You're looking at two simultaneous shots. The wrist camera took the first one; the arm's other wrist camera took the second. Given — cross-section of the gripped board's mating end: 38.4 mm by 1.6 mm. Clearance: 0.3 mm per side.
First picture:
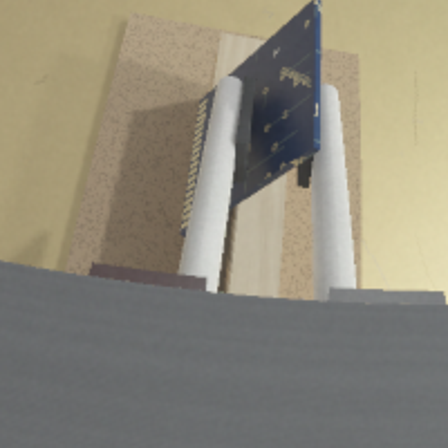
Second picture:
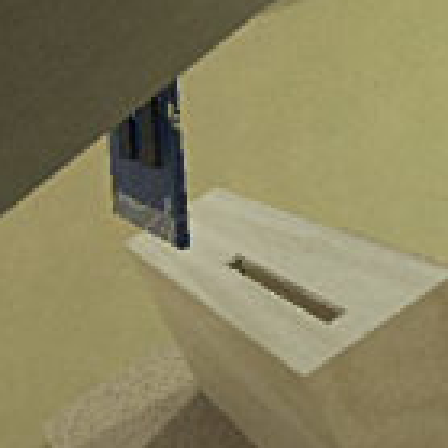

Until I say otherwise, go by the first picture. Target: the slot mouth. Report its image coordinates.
(230, 220)
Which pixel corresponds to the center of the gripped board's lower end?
(192, 165)
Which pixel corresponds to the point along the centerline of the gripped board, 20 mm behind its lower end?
(240, 128)
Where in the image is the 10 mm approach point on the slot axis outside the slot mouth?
(237, 203)
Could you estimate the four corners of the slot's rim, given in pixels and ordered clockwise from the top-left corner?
(233, 155), (241, 157), (227, 292), (217, 291)
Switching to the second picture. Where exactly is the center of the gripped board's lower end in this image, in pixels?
(147, 228)
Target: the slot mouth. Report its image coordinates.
(275, 284)
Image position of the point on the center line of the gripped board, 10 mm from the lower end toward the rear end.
(141, 159)
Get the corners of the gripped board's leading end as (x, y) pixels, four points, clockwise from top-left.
(113, 213), (122, 212), (190, 248), (178, 250)
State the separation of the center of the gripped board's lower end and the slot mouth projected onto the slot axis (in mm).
15.4
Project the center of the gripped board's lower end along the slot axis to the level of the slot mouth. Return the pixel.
(195, 320)
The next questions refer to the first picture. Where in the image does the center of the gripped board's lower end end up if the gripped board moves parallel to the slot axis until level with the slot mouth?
(185, 195)
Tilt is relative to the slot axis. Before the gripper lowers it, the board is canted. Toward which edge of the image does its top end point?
Right
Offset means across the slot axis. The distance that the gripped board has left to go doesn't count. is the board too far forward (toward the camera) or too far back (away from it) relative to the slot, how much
too far back, 3.3 mm
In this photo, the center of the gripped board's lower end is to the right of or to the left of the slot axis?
Left
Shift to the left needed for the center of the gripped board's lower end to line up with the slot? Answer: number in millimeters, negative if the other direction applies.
-12.7
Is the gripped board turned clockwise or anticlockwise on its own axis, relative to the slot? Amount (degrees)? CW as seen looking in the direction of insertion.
0°
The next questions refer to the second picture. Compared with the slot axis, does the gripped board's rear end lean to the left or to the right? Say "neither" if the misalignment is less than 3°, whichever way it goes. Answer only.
Right
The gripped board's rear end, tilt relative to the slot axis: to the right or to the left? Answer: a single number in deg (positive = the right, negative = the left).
+23
